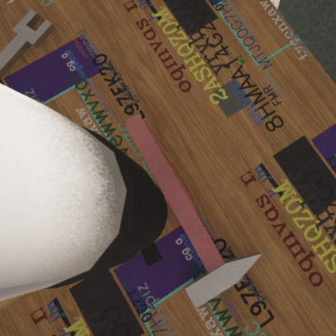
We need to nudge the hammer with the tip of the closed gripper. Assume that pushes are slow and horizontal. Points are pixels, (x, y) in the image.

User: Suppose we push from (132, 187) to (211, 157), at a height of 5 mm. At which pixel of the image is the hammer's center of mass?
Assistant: (213, 266)

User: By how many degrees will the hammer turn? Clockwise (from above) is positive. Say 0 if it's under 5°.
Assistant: 35
